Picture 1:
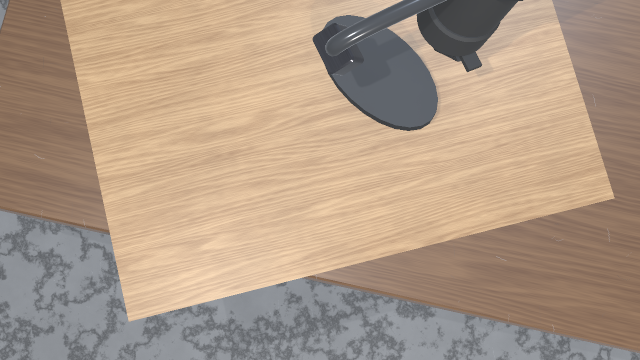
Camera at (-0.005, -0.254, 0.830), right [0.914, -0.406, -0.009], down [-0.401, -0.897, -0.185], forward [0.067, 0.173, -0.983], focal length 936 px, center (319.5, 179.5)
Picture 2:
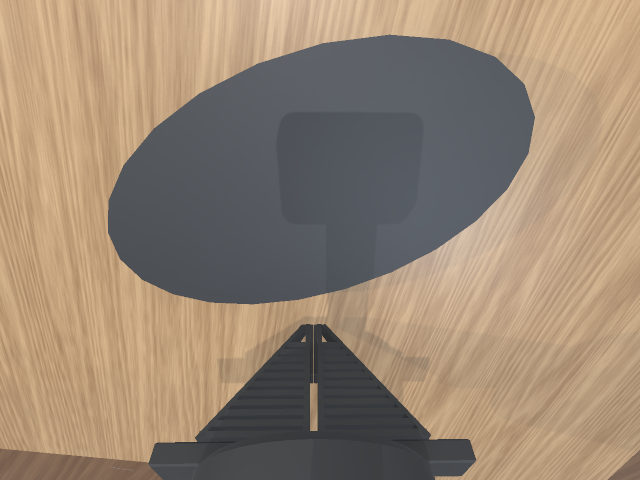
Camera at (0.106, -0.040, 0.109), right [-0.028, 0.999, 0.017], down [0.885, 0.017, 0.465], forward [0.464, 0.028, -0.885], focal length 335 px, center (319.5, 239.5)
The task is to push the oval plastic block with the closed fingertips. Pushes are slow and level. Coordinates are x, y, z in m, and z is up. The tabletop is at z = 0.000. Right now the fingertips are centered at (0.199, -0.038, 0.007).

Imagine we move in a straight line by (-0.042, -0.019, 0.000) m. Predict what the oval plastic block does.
It slides, and turns clockwise by about 20° (seen from above).

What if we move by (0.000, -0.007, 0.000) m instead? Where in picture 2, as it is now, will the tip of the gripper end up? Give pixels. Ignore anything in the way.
(296, 328)

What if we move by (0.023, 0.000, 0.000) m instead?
(312, 369)

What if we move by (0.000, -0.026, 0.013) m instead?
(240, 352)
